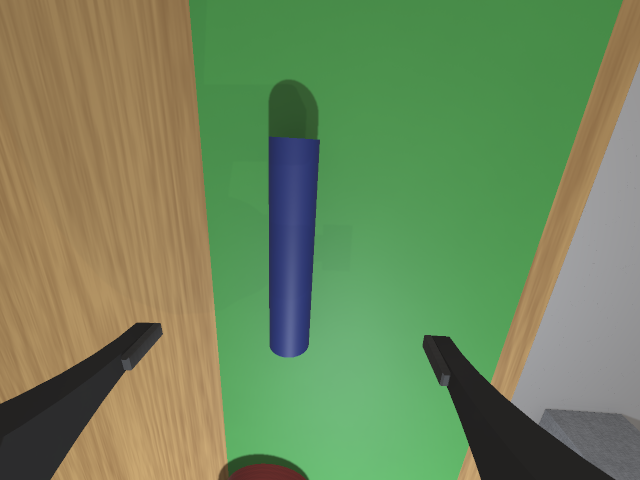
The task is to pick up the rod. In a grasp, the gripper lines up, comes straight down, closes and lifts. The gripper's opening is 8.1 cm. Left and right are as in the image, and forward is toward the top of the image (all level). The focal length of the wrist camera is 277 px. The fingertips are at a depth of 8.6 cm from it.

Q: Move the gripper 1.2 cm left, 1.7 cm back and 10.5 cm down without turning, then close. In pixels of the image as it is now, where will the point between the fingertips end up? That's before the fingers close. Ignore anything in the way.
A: [294, 254]

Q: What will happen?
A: It's held firmly, and lifts cleanly.

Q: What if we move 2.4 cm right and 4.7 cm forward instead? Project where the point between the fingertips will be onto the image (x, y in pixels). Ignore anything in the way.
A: [381, 179]

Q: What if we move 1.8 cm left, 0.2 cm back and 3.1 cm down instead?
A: [259, 288]

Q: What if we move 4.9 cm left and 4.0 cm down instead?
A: [193, 273]

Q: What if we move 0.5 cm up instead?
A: [289, 344]

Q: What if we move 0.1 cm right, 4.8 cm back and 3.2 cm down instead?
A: [306, 373]

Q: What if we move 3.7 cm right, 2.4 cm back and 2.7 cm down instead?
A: [388, 341]
